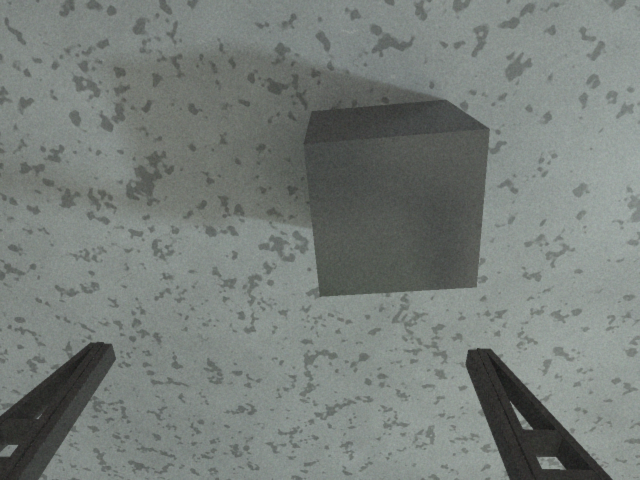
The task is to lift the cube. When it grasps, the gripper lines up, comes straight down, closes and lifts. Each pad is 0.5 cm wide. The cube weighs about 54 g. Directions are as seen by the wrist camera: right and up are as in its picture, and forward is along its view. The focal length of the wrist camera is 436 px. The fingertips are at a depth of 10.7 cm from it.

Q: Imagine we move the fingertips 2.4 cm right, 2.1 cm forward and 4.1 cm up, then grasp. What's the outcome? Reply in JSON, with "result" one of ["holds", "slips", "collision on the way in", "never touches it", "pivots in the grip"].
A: {"result": "holds"}
